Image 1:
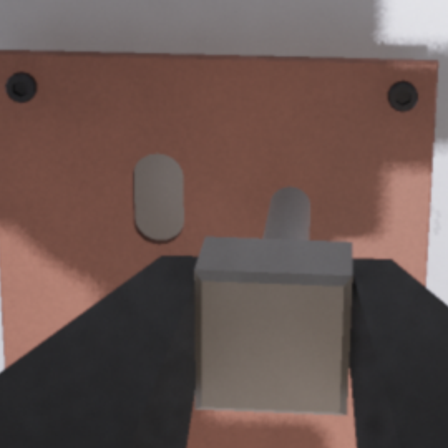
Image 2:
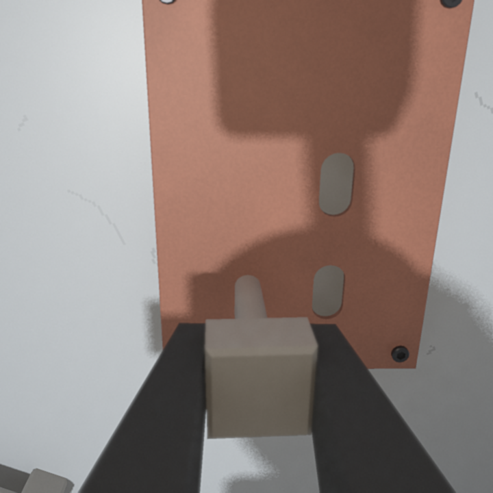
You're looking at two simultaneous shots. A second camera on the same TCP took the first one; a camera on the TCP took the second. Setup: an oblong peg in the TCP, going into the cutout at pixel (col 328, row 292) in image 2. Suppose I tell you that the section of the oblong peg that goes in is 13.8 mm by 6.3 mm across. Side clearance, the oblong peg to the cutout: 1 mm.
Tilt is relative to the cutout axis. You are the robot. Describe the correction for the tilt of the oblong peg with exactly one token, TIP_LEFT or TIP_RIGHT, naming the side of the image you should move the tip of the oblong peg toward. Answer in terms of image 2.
TIP_RIGHT
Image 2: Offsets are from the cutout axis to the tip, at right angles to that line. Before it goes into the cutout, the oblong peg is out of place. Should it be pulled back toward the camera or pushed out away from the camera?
Pushed out
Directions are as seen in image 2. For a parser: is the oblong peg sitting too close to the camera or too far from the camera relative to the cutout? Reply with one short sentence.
It is too close to the camera.
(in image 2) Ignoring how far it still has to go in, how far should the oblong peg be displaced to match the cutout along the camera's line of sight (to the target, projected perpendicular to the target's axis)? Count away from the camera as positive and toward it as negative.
+6.7 mm
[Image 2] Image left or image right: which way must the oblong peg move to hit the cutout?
Image right
